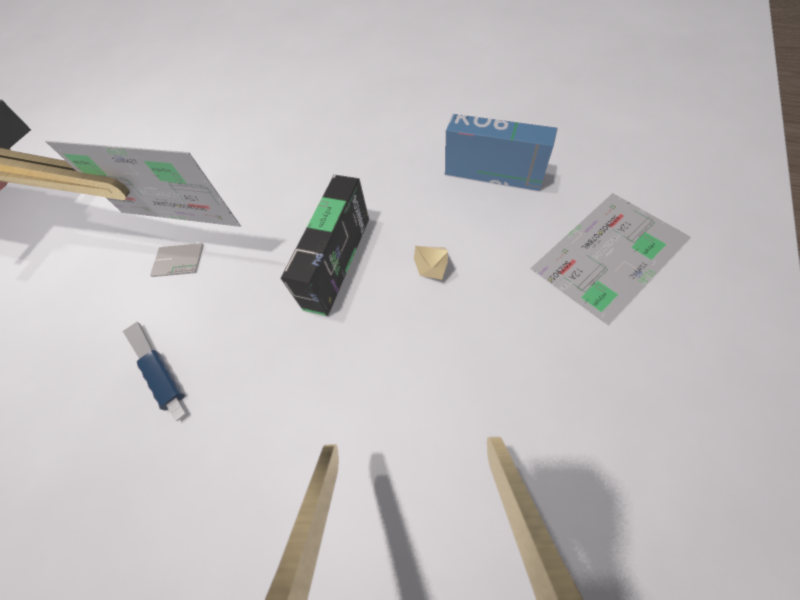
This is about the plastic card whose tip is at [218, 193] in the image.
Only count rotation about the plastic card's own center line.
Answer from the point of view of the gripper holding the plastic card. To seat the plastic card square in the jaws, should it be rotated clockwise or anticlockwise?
anticlockwise
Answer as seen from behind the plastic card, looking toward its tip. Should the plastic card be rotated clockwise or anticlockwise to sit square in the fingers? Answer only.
anticlockwise
